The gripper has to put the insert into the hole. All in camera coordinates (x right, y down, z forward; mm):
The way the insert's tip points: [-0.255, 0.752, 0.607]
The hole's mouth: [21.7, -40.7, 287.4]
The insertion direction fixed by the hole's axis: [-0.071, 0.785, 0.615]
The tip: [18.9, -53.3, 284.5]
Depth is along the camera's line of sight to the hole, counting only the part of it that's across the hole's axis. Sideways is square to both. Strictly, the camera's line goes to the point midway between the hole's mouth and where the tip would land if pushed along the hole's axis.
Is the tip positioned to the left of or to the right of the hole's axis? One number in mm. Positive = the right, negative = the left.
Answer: -4.3
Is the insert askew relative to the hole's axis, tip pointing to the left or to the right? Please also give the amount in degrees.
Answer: 10.7 degrees left
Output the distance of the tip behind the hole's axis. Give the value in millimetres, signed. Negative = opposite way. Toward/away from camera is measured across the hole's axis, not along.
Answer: 4.9
